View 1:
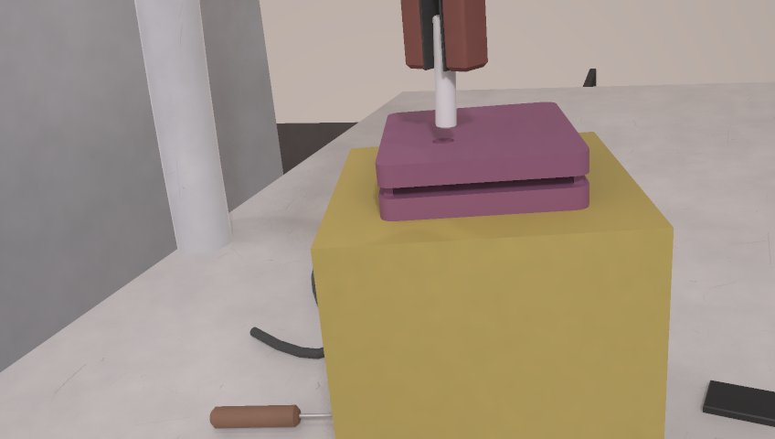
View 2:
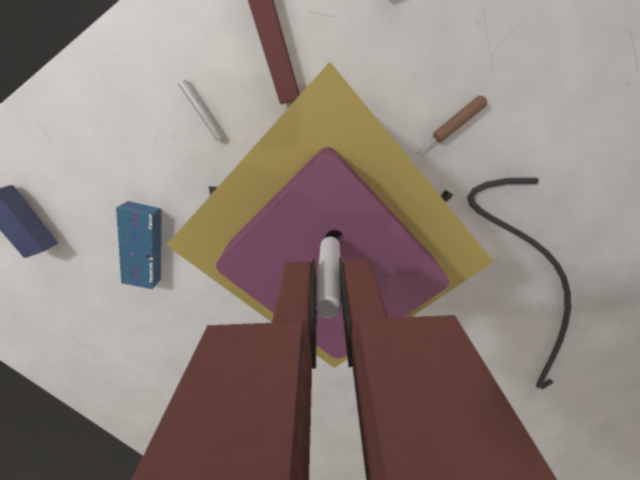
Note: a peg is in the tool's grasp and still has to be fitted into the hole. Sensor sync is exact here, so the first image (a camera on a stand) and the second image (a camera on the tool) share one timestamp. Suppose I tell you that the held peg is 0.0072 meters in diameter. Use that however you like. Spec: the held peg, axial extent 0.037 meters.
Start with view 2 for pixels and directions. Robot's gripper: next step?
Tilt the peg's back end 3° to the right, pivoting on its tip. Move the peg 1.8 mm to the right. Then push it straight in.
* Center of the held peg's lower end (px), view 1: (446, 126)
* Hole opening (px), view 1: (443, 140)
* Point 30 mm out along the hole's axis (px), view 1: (437, 53)
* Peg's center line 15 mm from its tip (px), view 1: (445, 83)
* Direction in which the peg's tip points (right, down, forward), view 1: [0.05, 0.93, 0.38]
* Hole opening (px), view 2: (334, 238)
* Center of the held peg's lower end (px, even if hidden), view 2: (330, 244)
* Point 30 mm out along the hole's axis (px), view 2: (338, 281)
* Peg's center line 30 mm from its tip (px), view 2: (328, 292)
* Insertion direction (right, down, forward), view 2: [0.00, -0.45, 0.90]
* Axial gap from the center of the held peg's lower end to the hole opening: 5.3 mm
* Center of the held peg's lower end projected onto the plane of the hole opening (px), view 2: (329, 238)
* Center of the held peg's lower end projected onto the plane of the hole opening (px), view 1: (447, 141)
